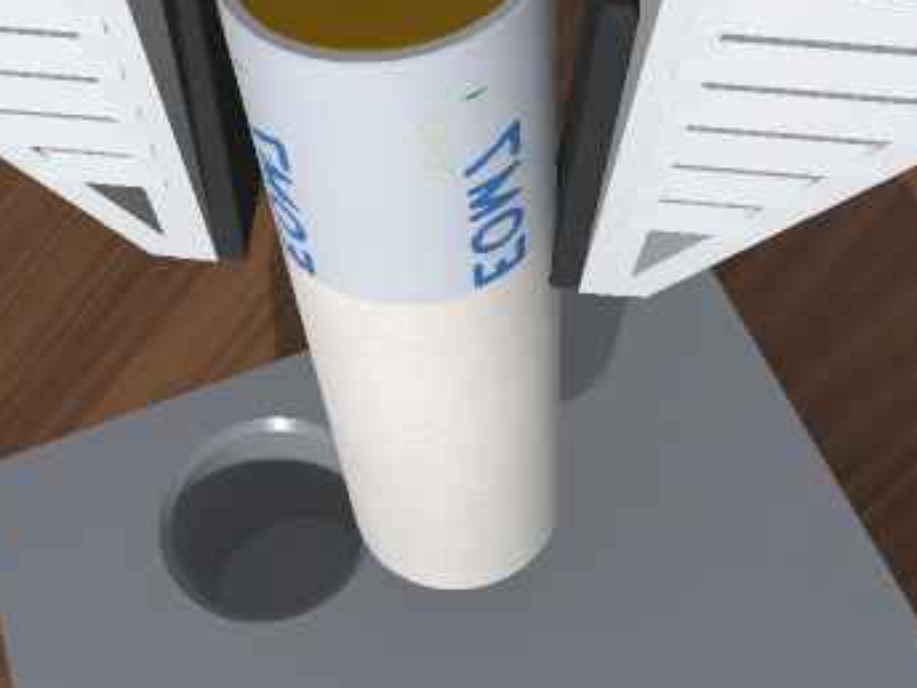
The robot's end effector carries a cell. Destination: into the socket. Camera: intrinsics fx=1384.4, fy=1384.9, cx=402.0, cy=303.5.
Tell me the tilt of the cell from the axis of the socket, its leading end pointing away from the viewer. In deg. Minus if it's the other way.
-5
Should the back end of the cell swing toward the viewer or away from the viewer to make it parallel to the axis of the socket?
toward
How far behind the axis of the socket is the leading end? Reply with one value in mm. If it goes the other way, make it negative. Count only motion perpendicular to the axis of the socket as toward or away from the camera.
-7.2
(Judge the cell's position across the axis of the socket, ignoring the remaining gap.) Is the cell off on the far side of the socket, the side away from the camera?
No
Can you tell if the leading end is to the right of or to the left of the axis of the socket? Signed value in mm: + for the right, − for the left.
19.6
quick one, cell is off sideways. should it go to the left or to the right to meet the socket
to the left
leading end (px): [457, 494]
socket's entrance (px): [267, 516]
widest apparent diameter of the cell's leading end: 207 px
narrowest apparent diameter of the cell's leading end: 183 px
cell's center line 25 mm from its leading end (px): [437, 356]
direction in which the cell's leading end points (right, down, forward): [0.10, 0.59, 0.80]
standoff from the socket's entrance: 8.0 mm
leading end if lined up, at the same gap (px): [253, 485]
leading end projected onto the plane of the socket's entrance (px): [460, 525]
